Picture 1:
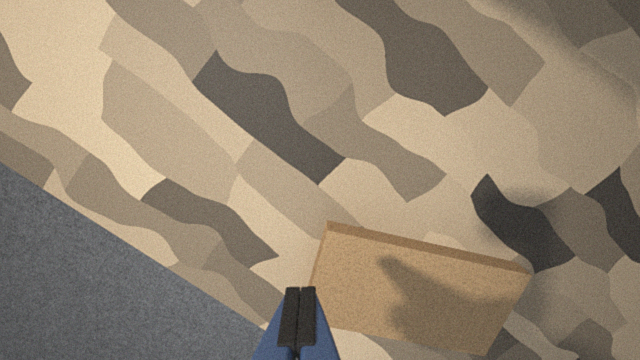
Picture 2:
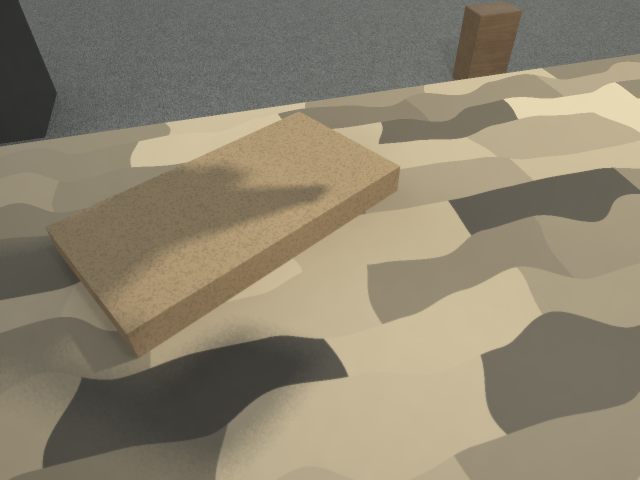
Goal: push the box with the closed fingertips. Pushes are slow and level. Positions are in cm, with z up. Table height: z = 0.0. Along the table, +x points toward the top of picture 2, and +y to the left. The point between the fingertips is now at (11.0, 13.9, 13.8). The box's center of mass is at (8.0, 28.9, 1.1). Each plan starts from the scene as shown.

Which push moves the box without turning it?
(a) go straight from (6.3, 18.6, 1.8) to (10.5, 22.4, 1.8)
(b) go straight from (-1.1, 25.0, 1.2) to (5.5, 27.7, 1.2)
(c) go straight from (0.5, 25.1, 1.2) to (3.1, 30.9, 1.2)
(b)

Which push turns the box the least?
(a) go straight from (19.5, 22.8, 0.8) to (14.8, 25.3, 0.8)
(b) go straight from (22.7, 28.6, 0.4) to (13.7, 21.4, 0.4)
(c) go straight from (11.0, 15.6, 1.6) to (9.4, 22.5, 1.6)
(a)

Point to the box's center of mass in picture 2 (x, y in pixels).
(236, 207)

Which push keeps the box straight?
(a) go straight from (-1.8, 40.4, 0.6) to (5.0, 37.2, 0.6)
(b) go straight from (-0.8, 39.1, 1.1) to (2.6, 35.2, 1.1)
(b)

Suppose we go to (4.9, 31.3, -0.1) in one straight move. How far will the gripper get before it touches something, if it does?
About 19.3 cm
